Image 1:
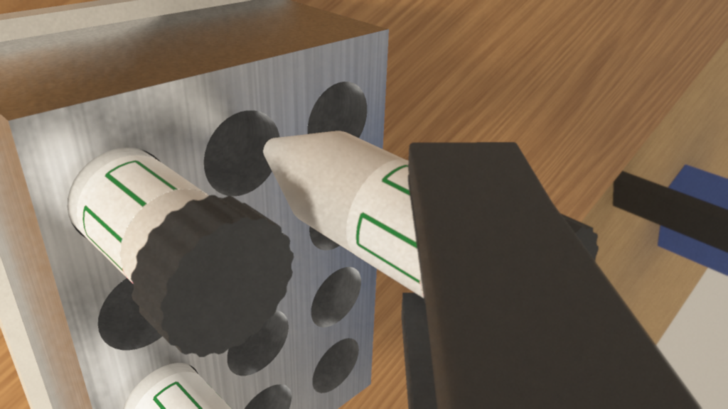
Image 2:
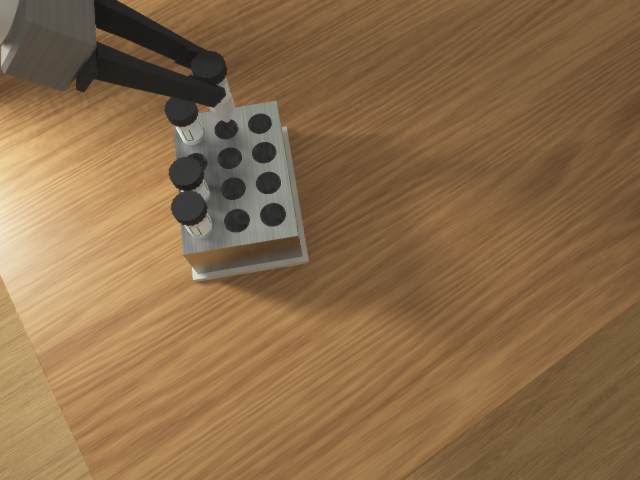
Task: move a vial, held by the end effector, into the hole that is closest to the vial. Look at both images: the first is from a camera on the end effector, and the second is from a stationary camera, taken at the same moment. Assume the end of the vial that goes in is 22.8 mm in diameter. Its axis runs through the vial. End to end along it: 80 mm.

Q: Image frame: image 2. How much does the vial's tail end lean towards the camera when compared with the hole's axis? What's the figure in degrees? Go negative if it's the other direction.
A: 0
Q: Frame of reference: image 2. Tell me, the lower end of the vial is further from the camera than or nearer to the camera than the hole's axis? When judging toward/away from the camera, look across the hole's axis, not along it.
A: further
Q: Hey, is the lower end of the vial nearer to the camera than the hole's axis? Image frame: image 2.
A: no
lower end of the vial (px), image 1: (272, 148)
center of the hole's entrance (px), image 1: (243, 154)
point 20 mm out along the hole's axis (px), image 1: (292, 182)
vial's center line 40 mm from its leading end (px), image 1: (388, 211)
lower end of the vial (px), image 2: (226, 119)
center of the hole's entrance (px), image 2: (226, 129)
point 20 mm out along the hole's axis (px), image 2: (222, 117)
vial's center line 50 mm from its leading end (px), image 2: (215, 86)
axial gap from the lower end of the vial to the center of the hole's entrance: 9 mm
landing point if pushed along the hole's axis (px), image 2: (228, 125)
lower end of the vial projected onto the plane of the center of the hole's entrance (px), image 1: (251, 137)
